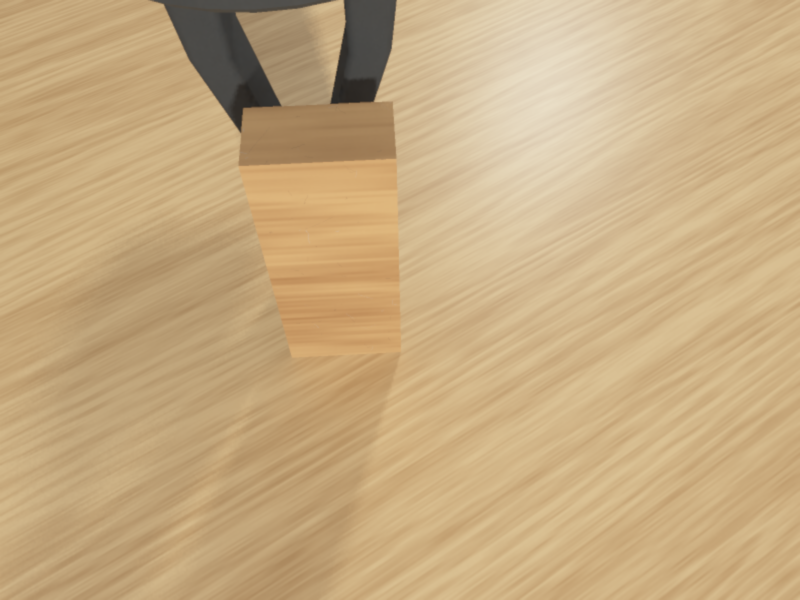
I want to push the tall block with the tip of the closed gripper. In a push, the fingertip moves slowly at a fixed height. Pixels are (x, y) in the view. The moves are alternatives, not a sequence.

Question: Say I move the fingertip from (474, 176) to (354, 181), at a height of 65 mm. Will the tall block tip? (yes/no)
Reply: yes

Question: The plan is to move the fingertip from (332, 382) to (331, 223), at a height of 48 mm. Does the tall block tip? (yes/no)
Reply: yes
